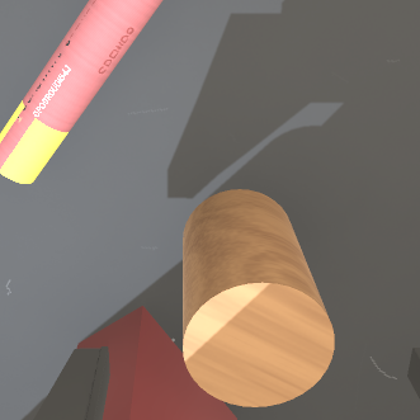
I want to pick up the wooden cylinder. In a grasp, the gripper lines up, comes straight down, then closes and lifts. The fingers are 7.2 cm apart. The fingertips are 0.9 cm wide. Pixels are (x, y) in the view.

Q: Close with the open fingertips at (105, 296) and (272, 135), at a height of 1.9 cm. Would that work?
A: No.
